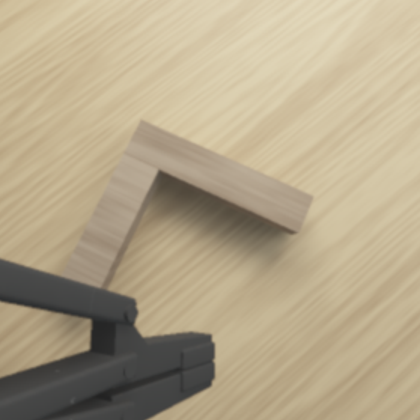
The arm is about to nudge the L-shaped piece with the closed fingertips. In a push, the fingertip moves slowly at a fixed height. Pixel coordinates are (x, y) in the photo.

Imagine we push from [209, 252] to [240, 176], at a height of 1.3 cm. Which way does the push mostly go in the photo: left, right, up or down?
up

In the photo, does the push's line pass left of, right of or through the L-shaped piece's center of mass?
Right of it

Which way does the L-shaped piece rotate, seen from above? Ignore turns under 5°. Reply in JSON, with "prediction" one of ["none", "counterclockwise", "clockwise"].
{"prediction": "counterclockwise"}
